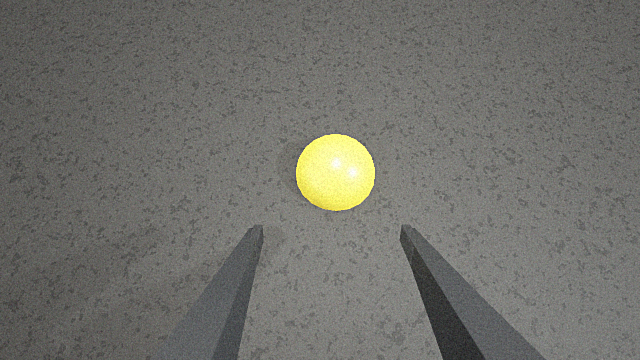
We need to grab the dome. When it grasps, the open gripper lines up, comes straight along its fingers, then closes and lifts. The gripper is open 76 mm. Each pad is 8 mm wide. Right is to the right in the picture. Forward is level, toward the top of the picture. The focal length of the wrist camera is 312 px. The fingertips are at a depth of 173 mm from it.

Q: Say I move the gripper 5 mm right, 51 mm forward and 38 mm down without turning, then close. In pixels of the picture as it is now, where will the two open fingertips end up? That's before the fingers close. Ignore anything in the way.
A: (283, 179) and (386, 179)

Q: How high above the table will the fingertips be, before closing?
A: 31 mm

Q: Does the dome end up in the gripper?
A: No

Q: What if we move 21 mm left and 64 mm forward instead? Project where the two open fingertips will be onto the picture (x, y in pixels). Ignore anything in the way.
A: (238, 135) and (357, 136)

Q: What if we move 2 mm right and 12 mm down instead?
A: (269, 238) and (398, 238)

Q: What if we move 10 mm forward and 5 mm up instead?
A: (263, 212) and (400, 212)

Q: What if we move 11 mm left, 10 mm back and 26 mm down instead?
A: (250, 261) and (374, 260)
